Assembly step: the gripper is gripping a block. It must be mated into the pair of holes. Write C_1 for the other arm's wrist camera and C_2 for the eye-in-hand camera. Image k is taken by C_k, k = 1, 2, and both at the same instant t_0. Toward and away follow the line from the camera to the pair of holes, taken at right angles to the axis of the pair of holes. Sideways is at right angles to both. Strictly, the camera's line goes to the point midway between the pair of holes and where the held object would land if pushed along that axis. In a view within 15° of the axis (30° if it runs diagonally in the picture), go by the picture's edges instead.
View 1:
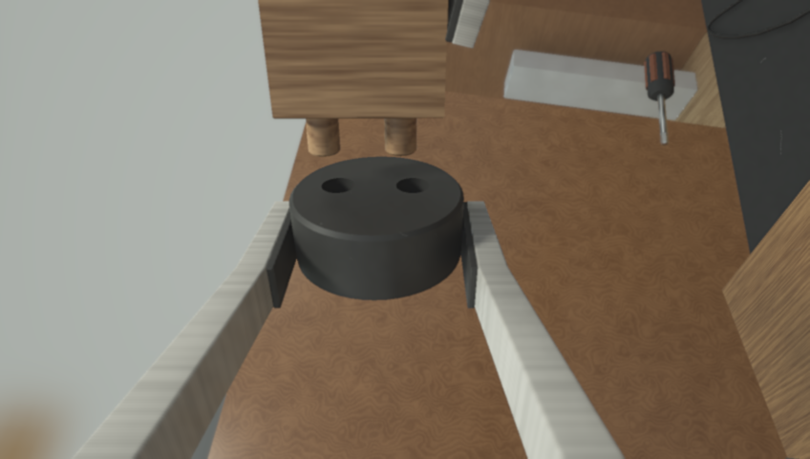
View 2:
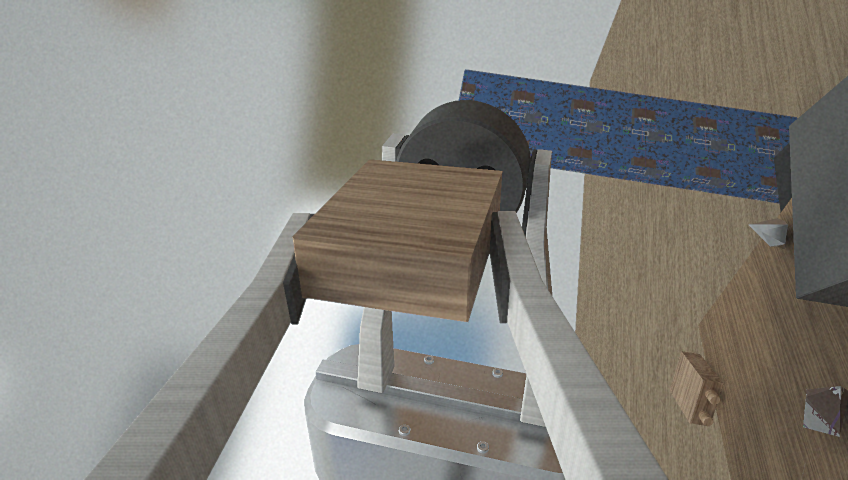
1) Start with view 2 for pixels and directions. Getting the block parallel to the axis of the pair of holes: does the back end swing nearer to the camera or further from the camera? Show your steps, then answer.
If it were straight, the block would be seen about 29° from end-on
It's seen about 25° from end-on
Its back end leans 29 - 25 = 4° nearer to the camera, so its leading end points further from the camera
=> further
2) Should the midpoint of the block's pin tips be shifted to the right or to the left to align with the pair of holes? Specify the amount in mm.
right, 3.6 mm
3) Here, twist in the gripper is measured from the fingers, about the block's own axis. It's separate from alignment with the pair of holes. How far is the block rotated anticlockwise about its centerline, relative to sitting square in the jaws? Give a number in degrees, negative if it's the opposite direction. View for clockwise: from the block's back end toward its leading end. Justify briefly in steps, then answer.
Across its leading end, its midline runs from (401, 173) to (485, 181)
Square in the fingers, that would run from (401, 174) to (485, 180)
So it's rolled about 1° clockwise
=> -1
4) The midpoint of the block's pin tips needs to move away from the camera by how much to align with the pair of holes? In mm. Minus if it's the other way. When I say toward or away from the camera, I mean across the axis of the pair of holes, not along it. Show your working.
View 2: leading end at (442, 177), pair of holes at (456, 174)
View 1: leading end at (362, 151), pair of holes at (375, 185)
Let g be the gap along the axis, d the offset away from view 2's camera, and s the offset to the right in view 2
s ≈ -3.6 mm
In view 2 it looks 2.7 mm out along the axis: 0.47 g + 0.88 d + 0.02 s = 2.7
In view 1 it looks 8.3 mm out along the axis: 0.89 g - 0.41 d - 0.21 s = 8.3
Solving: g = 8.0 mm, d = -1.1 mm
=> 1.1
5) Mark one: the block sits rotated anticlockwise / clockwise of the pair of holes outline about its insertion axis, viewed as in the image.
anticlockwise
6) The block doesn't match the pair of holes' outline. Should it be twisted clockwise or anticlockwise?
clockwise
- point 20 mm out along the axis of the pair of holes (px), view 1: (371, 107)
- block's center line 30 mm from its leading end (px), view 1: (357, 20)
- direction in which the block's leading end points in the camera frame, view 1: [0.00, 0.88, 0.47]
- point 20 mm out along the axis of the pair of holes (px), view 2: (442, 203)
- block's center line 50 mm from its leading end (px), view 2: (393, 257)
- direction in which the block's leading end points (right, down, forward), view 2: [0.23, -0.46, 0.85]
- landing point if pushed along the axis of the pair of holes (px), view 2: (448, 166)
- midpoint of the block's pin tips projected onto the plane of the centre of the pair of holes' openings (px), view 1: (364, 181)
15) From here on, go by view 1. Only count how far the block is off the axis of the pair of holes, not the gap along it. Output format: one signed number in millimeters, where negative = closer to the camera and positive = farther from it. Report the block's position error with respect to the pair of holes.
2.6
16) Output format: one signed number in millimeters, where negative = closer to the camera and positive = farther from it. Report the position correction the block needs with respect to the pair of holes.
-2.6
